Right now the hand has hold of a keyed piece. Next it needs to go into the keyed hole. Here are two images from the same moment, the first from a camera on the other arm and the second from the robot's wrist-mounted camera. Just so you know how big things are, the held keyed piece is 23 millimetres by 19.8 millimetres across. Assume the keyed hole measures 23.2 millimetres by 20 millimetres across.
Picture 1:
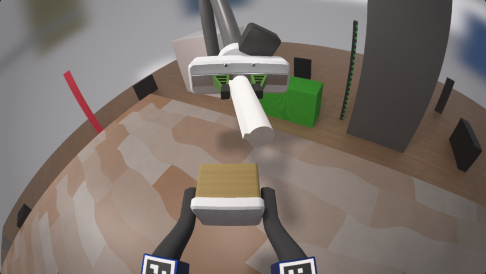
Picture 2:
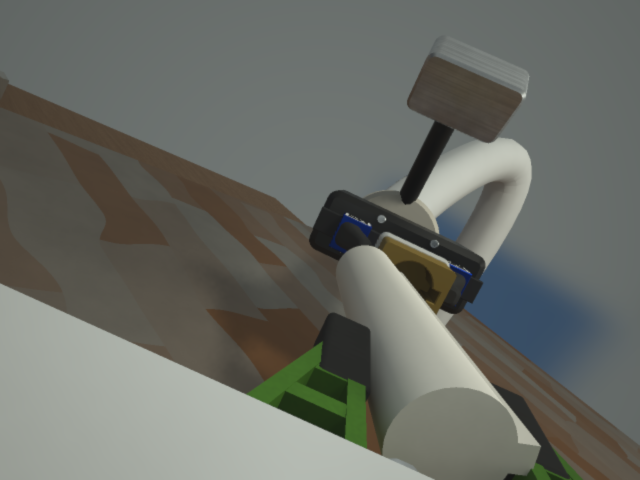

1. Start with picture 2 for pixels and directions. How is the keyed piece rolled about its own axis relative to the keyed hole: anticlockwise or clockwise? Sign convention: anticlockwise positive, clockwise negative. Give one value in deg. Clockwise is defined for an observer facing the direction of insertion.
14
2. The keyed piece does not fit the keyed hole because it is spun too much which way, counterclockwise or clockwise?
counterclockwise
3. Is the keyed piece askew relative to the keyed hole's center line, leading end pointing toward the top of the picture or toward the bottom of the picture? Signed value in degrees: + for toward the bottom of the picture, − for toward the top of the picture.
-5
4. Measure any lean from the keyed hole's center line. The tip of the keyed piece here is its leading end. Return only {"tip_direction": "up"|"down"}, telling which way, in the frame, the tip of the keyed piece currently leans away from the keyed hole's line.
{"tip_direction": "up"}
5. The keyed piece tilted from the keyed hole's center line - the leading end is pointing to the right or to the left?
left
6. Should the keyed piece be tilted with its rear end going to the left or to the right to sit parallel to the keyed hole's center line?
left
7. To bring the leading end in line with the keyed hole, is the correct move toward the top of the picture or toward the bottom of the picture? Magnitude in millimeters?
down, 11.1 mm
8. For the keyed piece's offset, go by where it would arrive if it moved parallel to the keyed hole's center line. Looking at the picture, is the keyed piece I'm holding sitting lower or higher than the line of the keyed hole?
higher
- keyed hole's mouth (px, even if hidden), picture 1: [229, 176]
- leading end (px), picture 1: [261, 137]
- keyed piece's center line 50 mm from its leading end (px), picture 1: [247, 100]
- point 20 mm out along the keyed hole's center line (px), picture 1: [230, 151]
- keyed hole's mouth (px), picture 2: [408, 284]
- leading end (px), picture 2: [364, 273]
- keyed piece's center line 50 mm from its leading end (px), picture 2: [394, 334]
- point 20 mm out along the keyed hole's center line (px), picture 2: [413, 297]
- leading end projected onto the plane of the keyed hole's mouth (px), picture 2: [363, 258]
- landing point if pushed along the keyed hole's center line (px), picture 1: [265, 173]
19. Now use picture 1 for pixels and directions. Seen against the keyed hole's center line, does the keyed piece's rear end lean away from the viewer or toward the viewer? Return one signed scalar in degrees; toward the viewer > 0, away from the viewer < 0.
-1
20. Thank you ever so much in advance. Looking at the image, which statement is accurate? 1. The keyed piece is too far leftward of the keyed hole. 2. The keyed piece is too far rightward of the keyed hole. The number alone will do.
2
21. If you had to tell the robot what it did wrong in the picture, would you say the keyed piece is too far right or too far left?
I'd say it's too far right.
